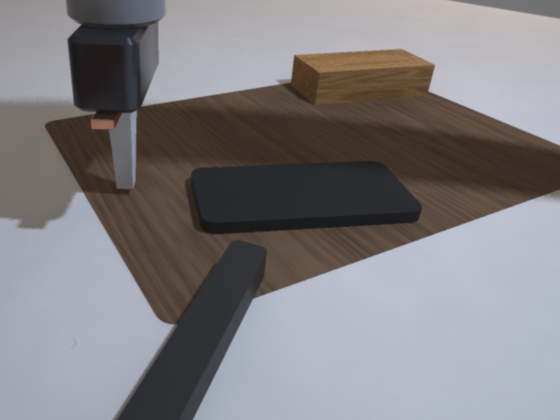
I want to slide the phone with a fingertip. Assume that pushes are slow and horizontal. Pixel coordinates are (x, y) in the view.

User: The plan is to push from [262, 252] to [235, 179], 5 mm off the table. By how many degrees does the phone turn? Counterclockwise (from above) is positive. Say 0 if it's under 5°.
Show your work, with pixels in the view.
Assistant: In the view, it goes mostly up.
The center of mass is at [300, 193].
The push's line passes left of the center of mass.
Pushing up, left of the center of mass, turns it clockwise.
Answer: -38
